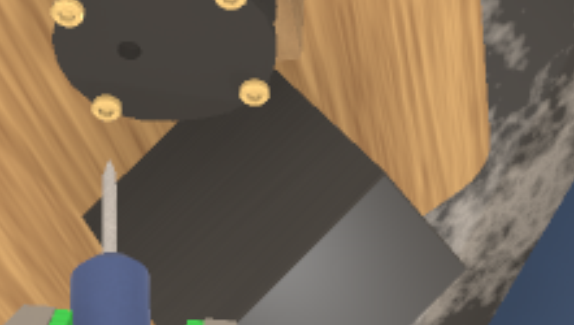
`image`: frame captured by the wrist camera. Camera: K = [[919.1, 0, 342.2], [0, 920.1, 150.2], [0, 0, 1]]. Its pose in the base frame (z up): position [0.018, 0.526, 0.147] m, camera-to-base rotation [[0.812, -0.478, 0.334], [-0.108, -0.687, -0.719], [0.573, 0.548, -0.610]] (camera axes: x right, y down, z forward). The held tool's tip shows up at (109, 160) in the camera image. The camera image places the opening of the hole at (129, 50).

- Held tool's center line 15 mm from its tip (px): (109, 242)
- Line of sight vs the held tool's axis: 49°
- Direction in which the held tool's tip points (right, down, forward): [-0.17, -0.75, 0.64]
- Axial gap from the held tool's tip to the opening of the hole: 26.1 mm
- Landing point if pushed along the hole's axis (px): (131, 48)
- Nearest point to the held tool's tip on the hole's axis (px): (107, 162)
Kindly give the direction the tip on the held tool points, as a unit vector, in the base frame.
[0.44, 0.07, -0.90]
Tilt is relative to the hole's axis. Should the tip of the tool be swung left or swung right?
It should be swung right.
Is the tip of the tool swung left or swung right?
It's swung left.
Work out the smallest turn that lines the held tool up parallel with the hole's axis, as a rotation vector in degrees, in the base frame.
[-3, -7, -2]
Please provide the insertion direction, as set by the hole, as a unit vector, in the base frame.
[0.55, 0.00, -0.84]
